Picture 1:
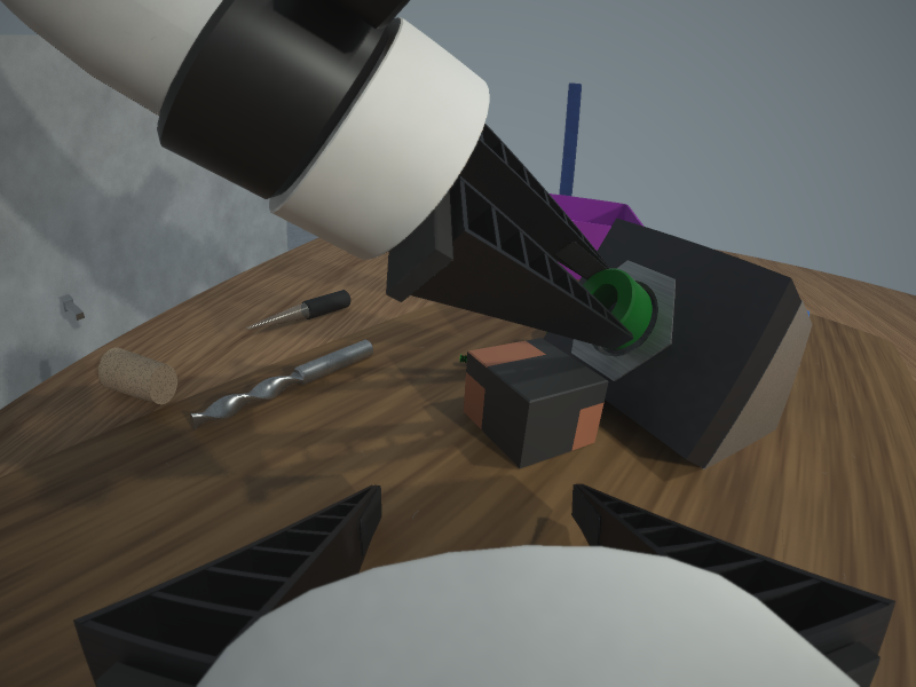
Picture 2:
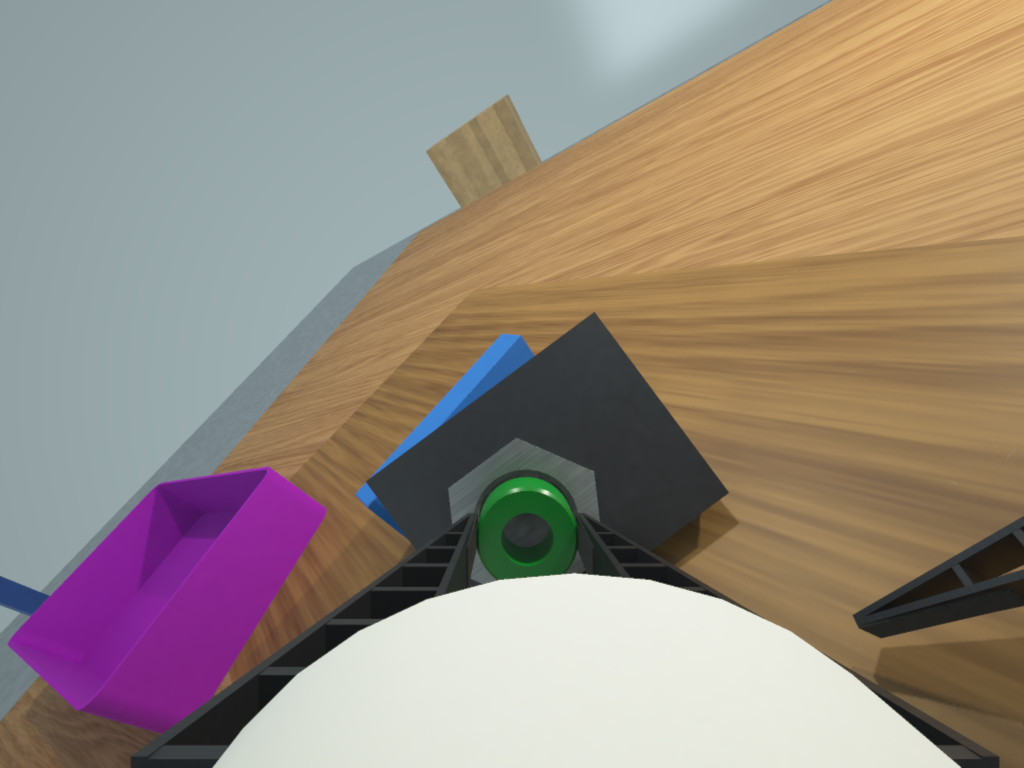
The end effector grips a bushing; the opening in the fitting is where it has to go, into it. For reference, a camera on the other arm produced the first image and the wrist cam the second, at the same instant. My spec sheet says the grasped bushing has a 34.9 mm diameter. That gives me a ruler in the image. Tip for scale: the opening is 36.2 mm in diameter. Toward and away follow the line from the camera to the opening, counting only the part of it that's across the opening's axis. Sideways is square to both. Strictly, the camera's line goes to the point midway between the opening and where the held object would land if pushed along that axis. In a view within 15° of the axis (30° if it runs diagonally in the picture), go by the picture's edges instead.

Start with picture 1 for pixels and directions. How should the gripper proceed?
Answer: It's lined up and straight, so guide it straight in.
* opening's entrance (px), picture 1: (621, 317)
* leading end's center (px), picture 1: (620, 316)
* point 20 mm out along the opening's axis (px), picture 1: (599, 299)
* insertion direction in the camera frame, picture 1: [0.73, 0.36, 0.58]
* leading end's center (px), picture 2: (526, 523)
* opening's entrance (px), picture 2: (526, 522)
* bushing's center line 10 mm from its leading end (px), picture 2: (526, 532)
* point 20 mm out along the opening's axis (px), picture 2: (527, 541)
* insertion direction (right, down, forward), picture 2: [0.00, 0.01, 1.00]
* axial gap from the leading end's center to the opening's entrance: 1.2 mm
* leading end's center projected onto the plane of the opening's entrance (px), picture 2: (526, 522)
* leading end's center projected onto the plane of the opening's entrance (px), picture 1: (621, 317)
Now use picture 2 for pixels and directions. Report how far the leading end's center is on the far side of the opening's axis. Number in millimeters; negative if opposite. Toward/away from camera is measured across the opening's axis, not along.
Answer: 0.0
